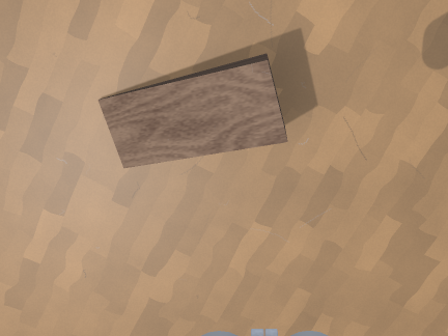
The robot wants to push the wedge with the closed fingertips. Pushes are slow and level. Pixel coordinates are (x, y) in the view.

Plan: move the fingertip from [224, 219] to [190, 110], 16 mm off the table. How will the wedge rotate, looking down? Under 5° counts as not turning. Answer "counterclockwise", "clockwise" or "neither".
clockwise
